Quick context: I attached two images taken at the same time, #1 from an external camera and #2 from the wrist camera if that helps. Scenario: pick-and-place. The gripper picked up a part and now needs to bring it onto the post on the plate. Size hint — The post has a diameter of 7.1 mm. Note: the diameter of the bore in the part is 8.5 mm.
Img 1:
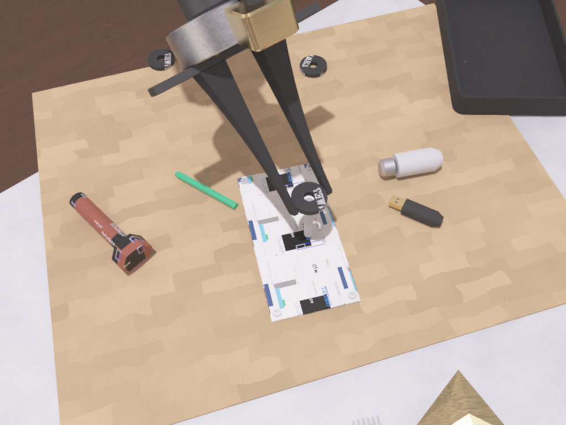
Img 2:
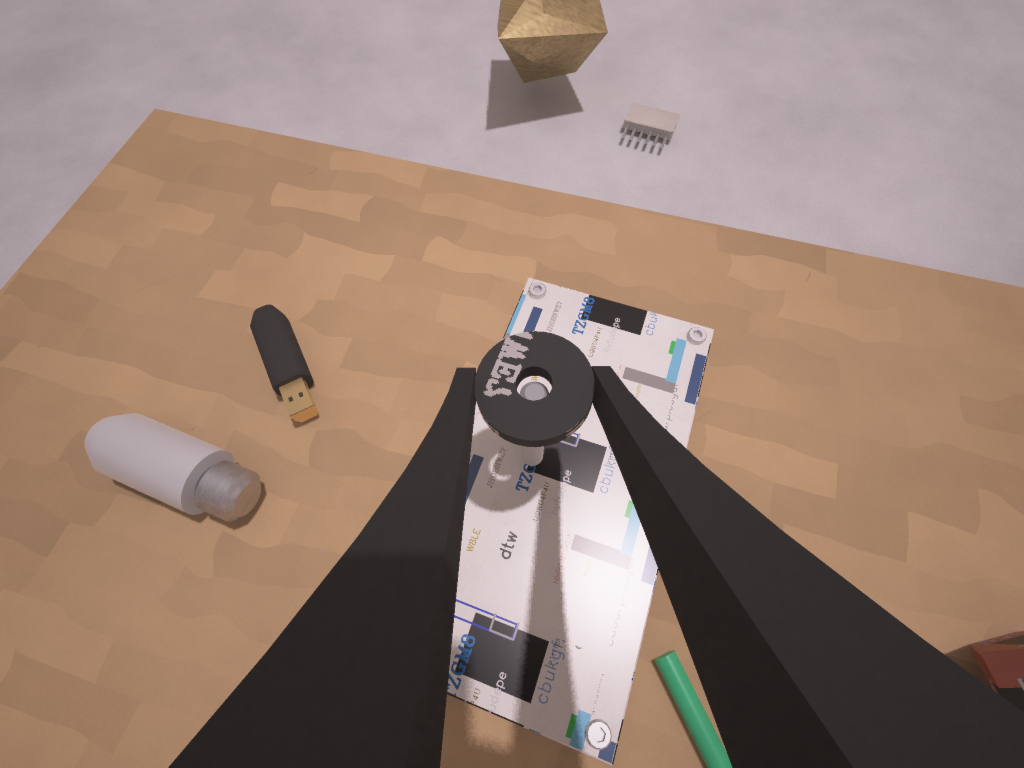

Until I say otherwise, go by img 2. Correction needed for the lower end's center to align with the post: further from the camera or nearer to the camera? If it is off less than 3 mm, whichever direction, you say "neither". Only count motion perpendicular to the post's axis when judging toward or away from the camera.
neither
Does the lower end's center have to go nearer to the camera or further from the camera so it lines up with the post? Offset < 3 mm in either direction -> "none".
none
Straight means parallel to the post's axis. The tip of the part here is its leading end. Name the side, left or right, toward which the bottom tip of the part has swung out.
right
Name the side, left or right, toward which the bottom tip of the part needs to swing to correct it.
left
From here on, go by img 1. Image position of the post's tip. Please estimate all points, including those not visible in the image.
x=309, y=200
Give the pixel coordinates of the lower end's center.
x=308, y=200
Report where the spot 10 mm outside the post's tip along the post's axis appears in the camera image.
x=309, y=193
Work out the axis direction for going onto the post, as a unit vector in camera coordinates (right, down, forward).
[0.02, 0.53, 0.85]
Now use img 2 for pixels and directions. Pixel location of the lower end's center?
x=534, y=392
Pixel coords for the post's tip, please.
x=534, y=392
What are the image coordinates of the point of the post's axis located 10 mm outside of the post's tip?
x=535, y=374
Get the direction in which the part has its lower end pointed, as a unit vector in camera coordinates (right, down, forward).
[0.07, 0.43, 0.90]
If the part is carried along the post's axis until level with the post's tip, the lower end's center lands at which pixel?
x=534, y=393
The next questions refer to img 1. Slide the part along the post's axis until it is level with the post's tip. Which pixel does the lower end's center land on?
x=308, y=200
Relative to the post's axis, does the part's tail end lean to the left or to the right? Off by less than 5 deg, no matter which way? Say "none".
none
